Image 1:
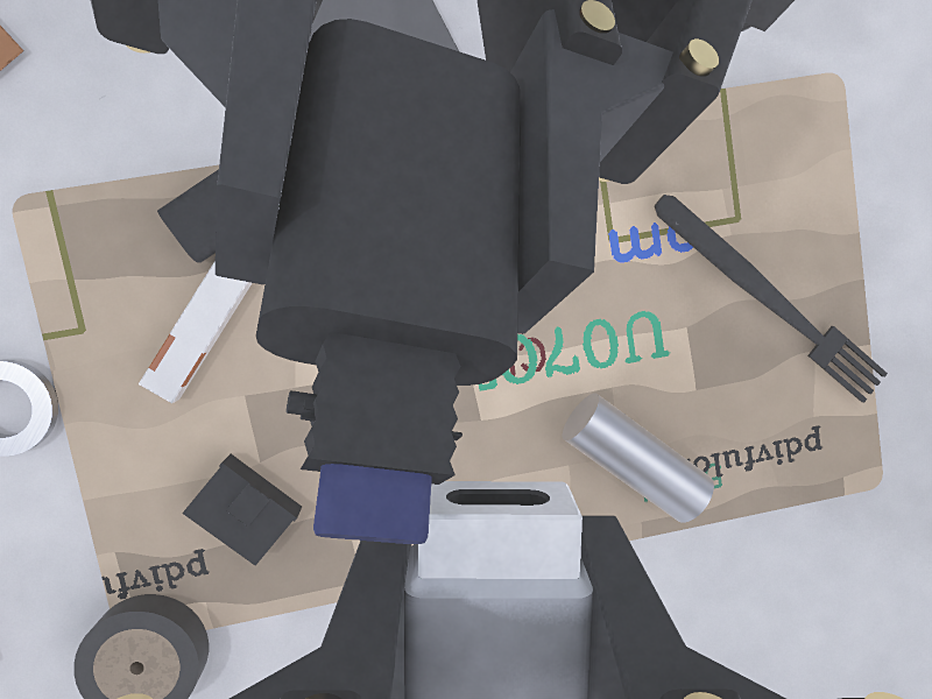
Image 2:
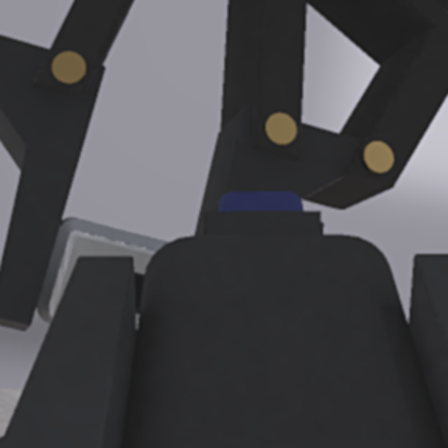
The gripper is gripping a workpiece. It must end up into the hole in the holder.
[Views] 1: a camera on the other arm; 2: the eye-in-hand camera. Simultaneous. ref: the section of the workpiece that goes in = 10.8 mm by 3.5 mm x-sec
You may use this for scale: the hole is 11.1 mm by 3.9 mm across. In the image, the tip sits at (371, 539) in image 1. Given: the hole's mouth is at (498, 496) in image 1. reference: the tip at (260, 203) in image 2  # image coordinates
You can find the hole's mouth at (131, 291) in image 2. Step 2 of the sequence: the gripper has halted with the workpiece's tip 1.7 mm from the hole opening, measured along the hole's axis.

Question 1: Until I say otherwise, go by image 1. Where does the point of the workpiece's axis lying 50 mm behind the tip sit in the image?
(411, 116)

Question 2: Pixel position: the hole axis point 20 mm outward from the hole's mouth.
(502, 324)

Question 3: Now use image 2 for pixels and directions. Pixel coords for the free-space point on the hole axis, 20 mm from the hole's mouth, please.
(153, 310)

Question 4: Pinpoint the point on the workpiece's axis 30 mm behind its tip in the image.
(273, 368)

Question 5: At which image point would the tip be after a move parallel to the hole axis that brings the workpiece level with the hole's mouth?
(257, 203)

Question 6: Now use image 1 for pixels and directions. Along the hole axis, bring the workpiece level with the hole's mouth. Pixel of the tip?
(371, 556)

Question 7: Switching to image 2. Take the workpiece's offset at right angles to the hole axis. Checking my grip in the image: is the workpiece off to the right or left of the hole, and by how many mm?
Right, 15.9 mm

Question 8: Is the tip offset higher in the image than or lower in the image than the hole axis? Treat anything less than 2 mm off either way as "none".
Higher

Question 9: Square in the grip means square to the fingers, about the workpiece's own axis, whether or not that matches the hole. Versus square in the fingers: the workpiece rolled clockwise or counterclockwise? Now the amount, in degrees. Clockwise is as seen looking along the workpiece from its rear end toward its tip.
0°

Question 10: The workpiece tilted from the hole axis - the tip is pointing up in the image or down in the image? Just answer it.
Up

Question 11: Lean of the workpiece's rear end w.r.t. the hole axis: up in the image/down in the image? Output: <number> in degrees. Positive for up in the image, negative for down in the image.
-31

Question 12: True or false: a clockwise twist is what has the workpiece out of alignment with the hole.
False

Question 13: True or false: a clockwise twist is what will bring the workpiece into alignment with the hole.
True

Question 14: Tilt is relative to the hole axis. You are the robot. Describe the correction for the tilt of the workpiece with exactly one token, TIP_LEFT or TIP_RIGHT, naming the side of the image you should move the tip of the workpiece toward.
TIP_LEFT

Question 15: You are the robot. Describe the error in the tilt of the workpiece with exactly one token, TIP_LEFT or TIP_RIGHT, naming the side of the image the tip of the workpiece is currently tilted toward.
TIP_RIGHT

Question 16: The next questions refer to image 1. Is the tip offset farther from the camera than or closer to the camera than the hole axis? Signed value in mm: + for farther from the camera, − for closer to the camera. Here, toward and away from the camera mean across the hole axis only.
-14.0

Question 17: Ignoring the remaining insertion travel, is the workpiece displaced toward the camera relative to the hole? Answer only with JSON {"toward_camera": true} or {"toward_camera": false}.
{"toward_camera": true}

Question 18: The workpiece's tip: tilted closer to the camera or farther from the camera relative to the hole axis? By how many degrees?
Closer, 33°

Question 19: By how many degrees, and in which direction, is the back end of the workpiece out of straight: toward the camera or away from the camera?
33°, away from the camera
